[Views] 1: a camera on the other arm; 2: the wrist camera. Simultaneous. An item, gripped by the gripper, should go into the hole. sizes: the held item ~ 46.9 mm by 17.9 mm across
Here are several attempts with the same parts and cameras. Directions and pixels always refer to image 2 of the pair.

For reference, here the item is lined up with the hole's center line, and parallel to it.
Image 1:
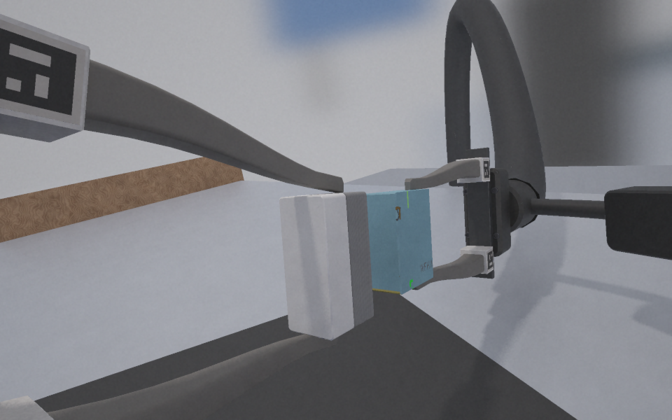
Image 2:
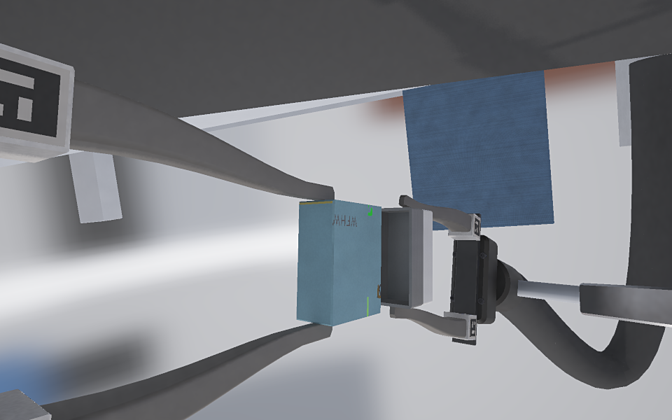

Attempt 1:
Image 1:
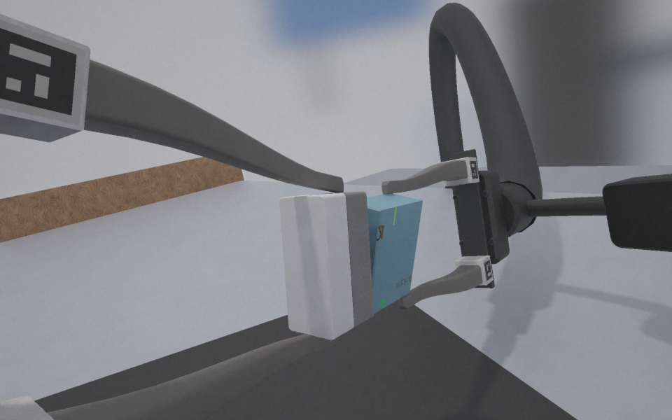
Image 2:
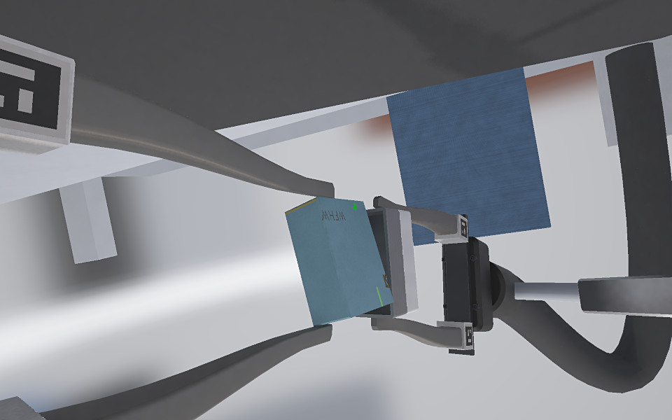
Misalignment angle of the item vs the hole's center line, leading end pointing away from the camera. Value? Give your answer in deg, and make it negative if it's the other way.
2.2
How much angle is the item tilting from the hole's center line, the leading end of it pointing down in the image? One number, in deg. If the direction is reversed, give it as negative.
-2.3
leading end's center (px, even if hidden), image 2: (362, 255)
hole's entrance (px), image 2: (369, 262)
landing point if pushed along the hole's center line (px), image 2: (369, 255)
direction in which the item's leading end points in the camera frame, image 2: [0.57, 0.03, 0.82]

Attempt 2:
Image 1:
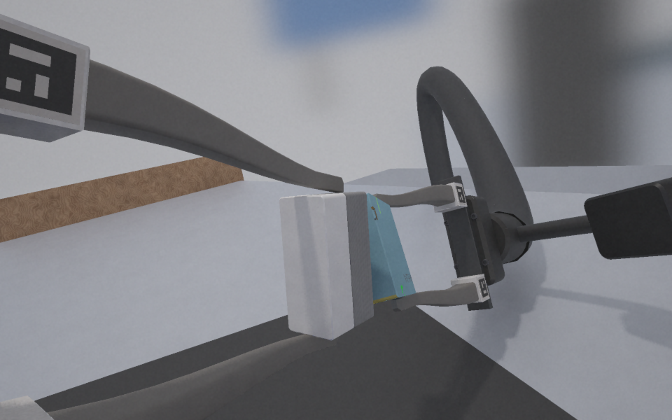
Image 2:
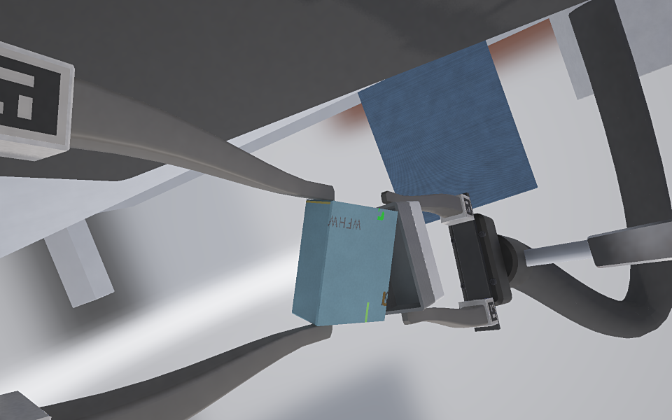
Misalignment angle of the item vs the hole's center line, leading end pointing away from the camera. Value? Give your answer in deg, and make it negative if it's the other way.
-13.5
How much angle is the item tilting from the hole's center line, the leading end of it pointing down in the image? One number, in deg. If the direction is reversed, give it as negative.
14.2
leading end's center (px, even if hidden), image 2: (377, 262)
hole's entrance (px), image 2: (389, 259)
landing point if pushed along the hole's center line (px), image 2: (389, 258)
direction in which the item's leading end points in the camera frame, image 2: [0.79, 0.12, 0.60]
